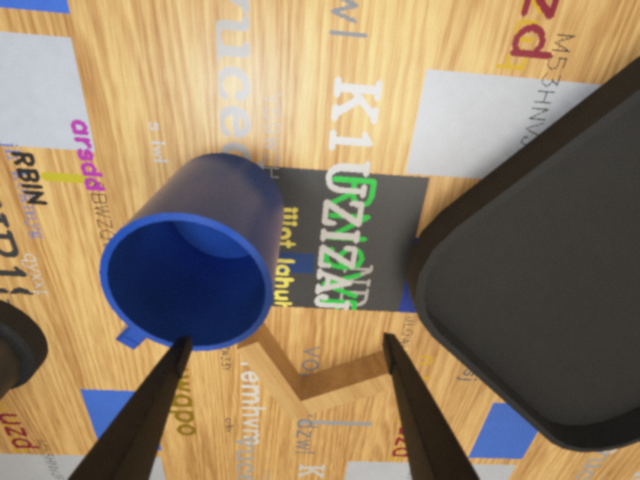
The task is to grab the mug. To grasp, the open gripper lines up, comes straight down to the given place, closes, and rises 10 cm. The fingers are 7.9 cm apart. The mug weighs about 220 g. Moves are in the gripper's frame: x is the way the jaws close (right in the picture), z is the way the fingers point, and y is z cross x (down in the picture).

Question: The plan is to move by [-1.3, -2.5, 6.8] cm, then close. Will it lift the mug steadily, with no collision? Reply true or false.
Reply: true
